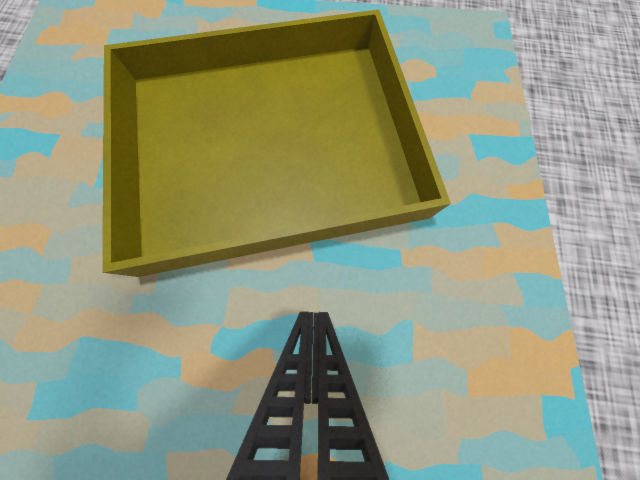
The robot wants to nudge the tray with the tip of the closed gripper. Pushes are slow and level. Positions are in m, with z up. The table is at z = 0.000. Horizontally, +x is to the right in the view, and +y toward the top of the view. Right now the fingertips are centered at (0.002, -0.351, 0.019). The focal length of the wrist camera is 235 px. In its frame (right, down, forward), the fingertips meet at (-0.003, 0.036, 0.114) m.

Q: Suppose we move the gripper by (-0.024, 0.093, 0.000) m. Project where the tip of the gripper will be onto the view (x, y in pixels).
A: (273, 146)

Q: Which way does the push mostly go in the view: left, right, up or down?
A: up

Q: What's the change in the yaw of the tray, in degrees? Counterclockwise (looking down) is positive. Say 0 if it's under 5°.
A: 0
